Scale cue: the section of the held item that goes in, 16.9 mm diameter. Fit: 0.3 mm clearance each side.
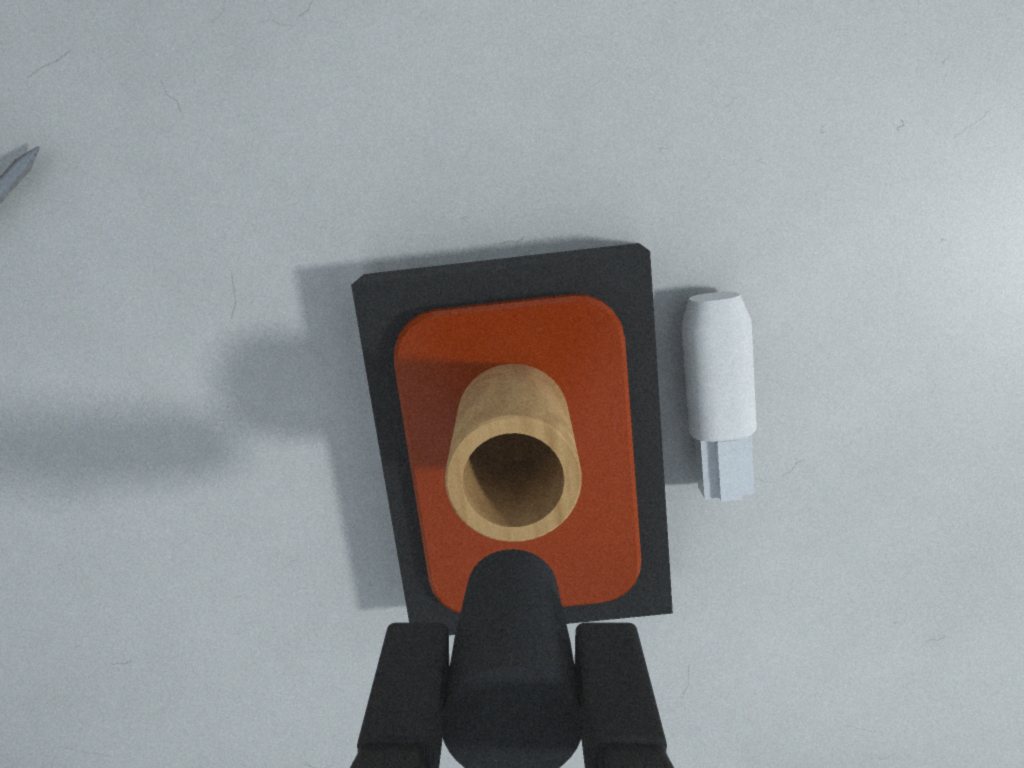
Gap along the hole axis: 13 mm
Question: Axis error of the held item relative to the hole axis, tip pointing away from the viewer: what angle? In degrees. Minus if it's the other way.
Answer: -2
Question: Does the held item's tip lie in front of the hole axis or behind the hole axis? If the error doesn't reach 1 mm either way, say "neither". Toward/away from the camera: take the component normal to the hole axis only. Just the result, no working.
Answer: Behind
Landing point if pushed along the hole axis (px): (512, 550)
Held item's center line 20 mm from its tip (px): (512, 670)
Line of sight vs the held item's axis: 33°
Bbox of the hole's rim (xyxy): [462, 433, 564, 527]
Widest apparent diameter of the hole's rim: 102 px
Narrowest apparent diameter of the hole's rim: 93 px
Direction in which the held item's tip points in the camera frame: [0.00, -0.32, 0.95]
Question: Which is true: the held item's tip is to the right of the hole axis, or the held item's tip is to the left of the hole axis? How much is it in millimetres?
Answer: 0 mm
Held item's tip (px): (512, 588)
